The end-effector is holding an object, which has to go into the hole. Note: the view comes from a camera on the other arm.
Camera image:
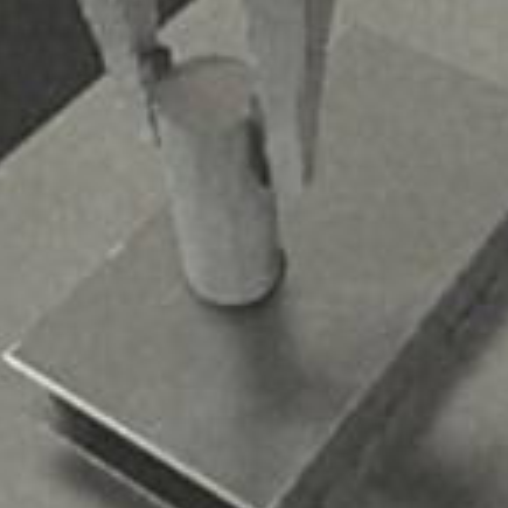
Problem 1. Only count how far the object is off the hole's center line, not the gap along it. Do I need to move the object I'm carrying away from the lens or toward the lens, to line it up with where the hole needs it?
I need to move it away from the lens.
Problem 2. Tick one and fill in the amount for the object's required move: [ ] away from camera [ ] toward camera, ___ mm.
Away from camera, 1.9 mm
